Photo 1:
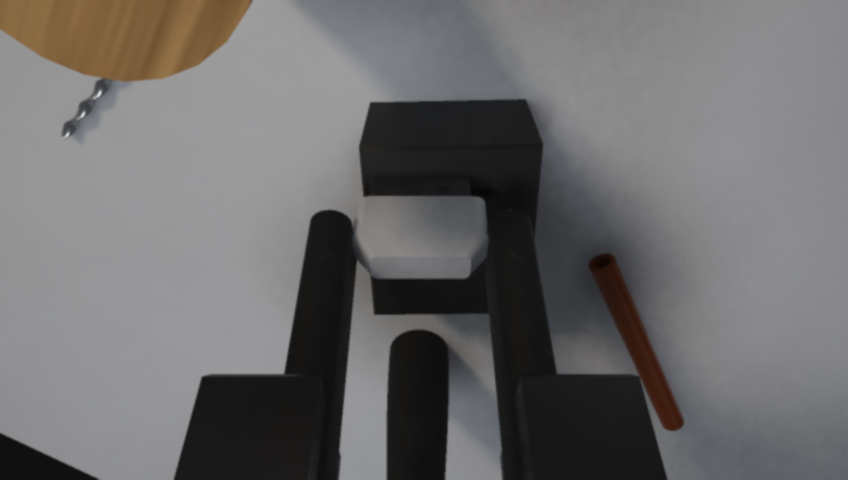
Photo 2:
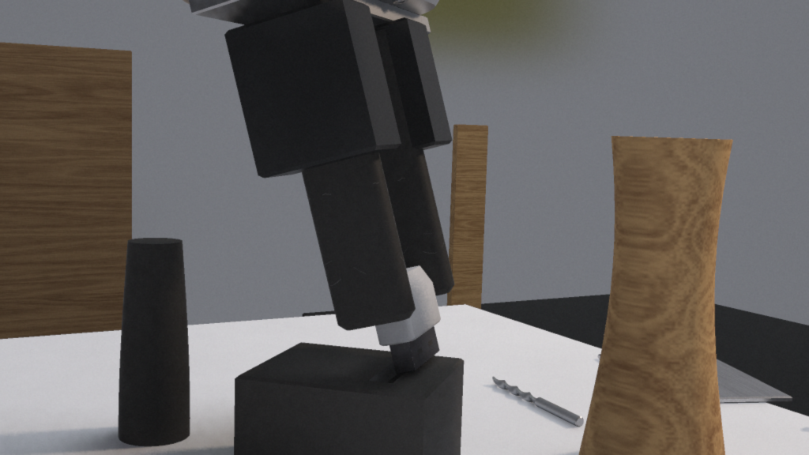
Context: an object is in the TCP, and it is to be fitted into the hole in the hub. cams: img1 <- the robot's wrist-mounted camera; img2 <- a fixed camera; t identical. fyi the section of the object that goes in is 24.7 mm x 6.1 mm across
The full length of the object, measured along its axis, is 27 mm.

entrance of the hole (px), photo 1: (453, 200)
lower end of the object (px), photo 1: (420, 186)
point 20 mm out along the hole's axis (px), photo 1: (456, 242)
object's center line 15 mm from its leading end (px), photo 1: (420, 229)
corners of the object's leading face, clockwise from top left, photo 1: (371, 177), (469, 177), (468, 194), (372, 194)
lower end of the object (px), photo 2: (418, 362)
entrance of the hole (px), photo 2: (394, 371)
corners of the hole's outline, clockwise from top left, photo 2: (368, 380), (395, 359), (417, 362), (392, 383)
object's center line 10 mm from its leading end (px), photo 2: (411, 329)
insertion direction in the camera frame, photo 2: [-0.03, 0.99, 0.10]
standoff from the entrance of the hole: 1.1 mm
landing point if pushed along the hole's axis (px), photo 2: (418, 365)
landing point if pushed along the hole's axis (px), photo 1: (420, 184)
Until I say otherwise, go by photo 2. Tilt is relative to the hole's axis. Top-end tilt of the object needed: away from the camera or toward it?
The top end needs tilting 4° toward the camera.
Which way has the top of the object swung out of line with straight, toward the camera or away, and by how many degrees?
Away from the camera, 4°
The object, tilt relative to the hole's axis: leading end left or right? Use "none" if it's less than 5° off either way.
right
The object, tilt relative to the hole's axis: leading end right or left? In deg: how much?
15° right
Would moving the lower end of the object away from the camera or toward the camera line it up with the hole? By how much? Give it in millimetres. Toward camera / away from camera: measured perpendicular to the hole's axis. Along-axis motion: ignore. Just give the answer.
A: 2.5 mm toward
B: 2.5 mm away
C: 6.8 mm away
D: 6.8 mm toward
D
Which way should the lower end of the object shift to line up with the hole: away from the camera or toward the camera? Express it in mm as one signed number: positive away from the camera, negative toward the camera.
-6.8
